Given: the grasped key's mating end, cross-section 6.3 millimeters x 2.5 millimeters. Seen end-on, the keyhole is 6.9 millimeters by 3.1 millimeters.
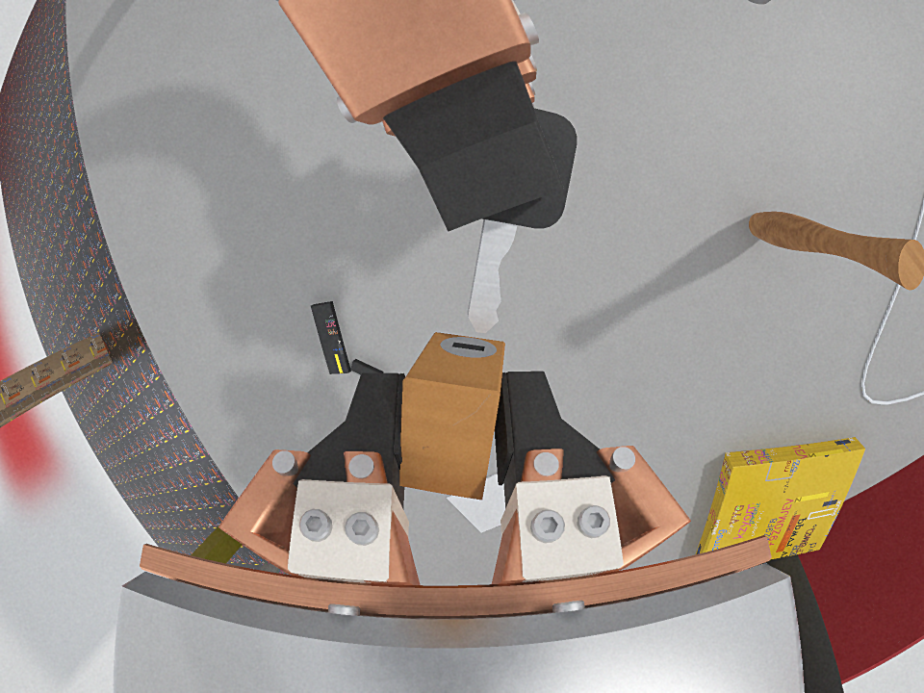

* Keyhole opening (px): x=468, y=346
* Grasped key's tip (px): x=480, y=330
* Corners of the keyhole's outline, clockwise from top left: x=454, y=342, x=484, y=346, x=483, y=351, x=451, y=347
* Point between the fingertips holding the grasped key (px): x=508, y=205
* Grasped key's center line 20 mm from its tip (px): x=498, y=234
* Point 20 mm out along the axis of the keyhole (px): x=478, y=255
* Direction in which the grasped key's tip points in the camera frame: [-0.16, 0.91, 0.39]
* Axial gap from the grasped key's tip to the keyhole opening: 5.1 mm
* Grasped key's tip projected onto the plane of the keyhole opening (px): x=477, y=353
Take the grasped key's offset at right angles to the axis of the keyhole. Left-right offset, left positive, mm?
-2.1 mm
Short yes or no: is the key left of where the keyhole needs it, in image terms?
No
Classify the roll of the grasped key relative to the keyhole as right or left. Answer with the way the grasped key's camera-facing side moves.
Right
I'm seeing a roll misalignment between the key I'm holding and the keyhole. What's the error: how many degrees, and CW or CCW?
12° CCW
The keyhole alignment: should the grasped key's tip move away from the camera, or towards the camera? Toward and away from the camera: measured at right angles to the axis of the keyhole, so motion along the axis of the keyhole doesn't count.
Away
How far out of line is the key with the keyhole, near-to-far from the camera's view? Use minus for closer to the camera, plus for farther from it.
-3.3 mm
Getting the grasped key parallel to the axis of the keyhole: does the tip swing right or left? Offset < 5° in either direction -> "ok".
ok
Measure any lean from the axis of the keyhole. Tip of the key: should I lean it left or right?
Right.
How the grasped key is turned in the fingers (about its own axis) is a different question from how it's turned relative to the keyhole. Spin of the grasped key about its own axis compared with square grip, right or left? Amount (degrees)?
Right, 13°
